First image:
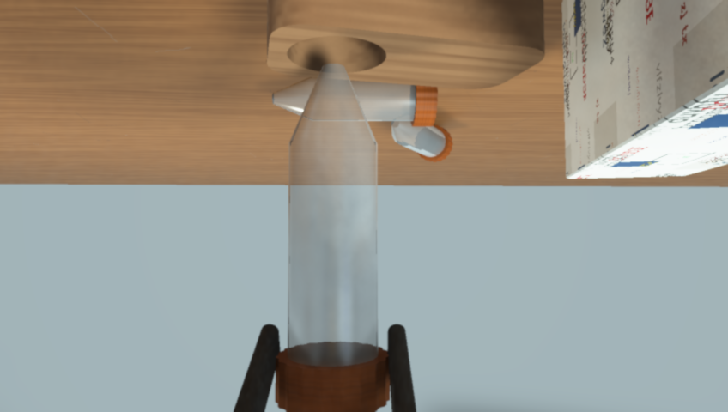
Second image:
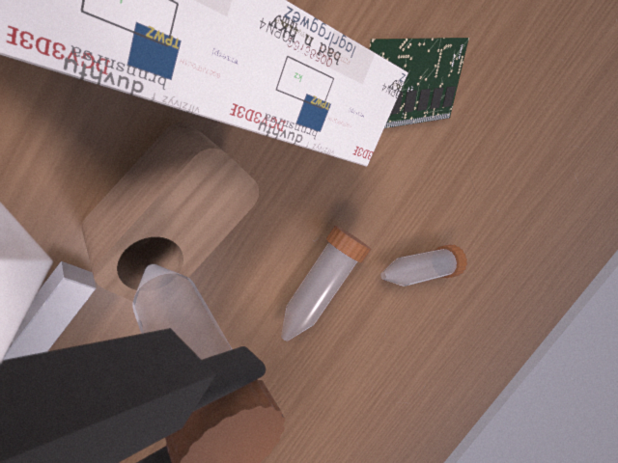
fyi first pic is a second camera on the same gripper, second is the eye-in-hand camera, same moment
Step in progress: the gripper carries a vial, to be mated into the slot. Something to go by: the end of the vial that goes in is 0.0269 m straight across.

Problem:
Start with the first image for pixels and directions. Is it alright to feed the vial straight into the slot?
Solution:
Yes. It's lined up and straight, so push it straight in.
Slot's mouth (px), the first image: (337, 56)
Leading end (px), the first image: (333, 67)
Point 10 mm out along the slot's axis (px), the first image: (336, 88)
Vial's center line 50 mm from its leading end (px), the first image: (333, 229)
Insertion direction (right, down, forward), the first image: [0.00, -1.00, 0.05]
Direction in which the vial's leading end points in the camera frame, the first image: [0.00, -1.00, 0.06]
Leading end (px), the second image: (152, 270)
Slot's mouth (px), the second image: (151, 264)
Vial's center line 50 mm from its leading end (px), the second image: (184, 338)
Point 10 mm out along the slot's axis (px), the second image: (156, 275)
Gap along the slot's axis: 3.3 mm
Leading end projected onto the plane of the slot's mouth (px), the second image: (150, 266)
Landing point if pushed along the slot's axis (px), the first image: (333, 56)

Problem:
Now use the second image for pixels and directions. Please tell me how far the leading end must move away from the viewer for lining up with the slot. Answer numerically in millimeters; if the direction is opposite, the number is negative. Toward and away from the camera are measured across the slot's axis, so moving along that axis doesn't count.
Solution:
-0.9

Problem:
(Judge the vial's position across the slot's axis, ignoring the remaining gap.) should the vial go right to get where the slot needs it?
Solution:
yes

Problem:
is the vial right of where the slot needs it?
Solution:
no
